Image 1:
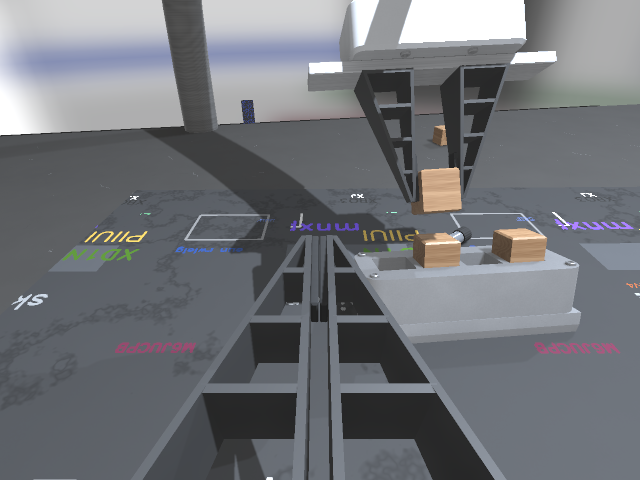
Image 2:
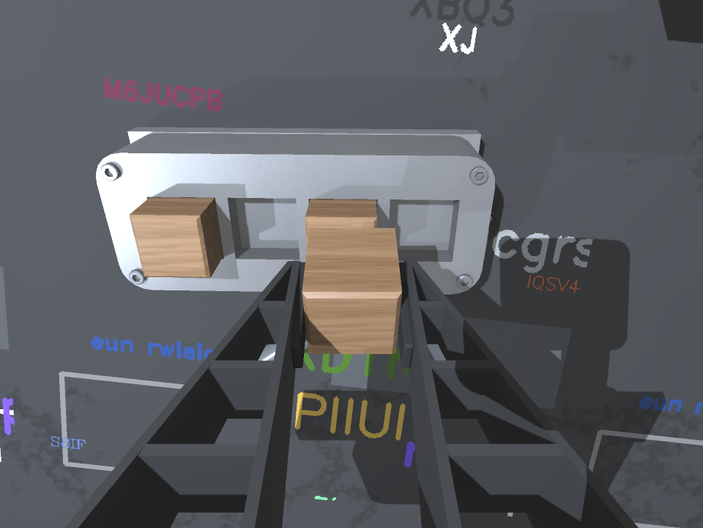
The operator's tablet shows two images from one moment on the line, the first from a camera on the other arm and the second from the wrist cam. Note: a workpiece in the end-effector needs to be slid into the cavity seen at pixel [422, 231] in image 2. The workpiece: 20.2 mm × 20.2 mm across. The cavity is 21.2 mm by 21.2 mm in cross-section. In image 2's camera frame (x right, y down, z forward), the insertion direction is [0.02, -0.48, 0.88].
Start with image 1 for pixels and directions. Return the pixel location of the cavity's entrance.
(393, 263)
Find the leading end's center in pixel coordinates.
(435, 213)
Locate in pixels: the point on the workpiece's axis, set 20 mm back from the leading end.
(433, 176)
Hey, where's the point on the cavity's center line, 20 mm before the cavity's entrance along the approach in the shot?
(394, 230)
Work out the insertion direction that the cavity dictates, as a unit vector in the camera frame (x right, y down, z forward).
[0.03, 0.96, 0.27]
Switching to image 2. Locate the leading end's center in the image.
(352, 257)
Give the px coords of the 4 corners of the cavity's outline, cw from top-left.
(390, 199), (459, 200), (452, 261), (387, 261)
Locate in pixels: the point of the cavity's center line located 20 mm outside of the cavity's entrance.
(430, 261)
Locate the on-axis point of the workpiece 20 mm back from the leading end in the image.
(352, 318)
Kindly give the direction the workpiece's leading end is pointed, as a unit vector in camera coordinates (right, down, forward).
[0.00, -0.68, 0.73]
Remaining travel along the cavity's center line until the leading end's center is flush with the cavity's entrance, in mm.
30.1 mm
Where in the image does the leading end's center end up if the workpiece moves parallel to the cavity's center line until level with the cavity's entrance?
(354, 212)
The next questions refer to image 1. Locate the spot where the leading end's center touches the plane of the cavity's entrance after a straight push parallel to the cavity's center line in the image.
(433, 264)
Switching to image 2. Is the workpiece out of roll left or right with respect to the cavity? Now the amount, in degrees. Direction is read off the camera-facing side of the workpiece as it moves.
0.0 deg
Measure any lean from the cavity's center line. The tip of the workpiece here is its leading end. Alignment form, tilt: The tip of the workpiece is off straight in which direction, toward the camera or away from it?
The tip is off straight by 14.2° toward the camera.
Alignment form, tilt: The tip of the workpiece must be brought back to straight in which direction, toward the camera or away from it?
The tip must be brought back 14.2° away from the camera.
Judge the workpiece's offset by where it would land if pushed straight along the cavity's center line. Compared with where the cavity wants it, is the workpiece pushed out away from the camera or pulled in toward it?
Pulled in
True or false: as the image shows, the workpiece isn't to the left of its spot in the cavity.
False
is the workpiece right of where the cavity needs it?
no
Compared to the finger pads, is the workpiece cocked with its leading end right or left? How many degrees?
0.0 deg
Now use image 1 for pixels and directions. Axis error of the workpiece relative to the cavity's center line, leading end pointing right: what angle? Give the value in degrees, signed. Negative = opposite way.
5.7
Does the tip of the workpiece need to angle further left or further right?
Further left
